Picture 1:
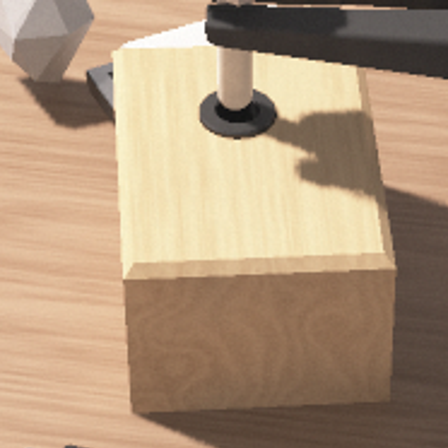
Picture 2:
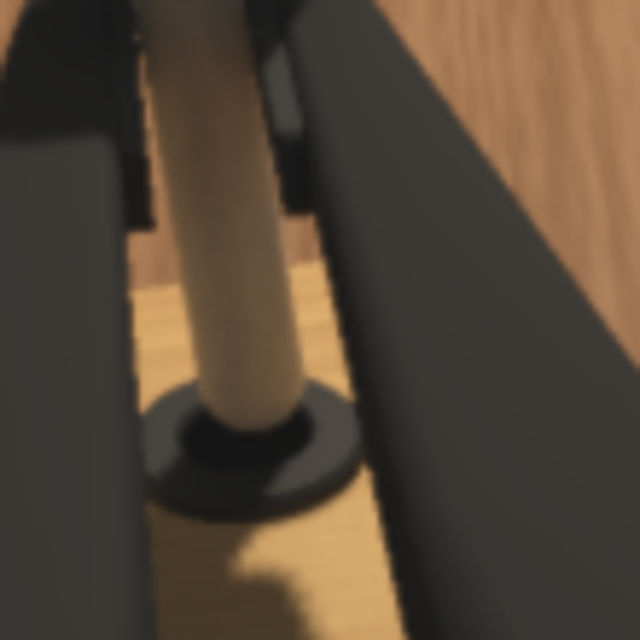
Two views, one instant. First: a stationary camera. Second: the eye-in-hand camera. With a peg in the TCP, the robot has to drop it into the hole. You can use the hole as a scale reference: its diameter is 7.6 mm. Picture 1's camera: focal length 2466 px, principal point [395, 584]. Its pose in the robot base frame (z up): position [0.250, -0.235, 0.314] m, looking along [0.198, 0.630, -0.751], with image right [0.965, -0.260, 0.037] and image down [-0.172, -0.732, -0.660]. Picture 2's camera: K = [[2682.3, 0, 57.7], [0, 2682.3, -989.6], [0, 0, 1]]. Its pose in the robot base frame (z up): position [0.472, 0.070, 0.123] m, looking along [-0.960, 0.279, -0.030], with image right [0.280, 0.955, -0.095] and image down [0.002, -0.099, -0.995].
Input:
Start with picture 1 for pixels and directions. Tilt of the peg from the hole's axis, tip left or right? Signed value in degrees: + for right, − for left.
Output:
-1

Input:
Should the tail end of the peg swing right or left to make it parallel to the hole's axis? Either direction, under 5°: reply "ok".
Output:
ok

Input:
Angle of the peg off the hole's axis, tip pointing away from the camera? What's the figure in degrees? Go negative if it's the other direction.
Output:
4

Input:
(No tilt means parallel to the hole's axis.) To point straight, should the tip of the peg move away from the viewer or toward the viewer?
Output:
toward

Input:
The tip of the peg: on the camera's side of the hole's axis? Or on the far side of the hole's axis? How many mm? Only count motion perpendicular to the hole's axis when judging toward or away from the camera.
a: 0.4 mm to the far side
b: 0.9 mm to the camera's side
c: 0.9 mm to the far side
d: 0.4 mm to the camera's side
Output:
c

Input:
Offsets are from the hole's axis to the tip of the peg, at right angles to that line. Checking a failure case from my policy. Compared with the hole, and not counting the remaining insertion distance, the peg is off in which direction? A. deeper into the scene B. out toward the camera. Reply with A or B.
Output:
A
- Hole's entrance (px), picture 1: [237, 108]
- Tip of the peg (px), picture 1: [235, 104]
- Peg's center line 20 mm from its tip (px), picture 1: [235, 18]
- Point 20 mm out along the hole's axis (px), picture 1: [236, 16]
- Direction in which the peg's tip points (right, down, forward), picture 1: [-0.05, 0.60, 0.80]
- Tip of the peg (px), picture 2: [259, 421]
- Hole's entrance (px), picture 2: [245, 430]
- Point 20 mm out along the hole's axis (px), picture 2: [213, 91]
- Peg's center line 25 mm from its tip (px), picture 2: [188, 6]
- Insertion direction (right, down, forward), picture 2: [0.09, 1.00, 0.03]
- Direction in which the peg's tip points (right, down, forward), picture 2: [0.17, 0.98, 0.05]
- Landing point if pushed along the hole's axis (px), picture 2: [259, 424]
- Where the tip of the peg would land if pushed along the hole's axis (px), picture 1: [235, 105]

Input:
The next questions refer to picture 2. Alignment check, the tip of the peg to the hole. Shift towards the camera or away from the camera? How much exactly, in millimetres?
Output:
Towards, 0.5 mm
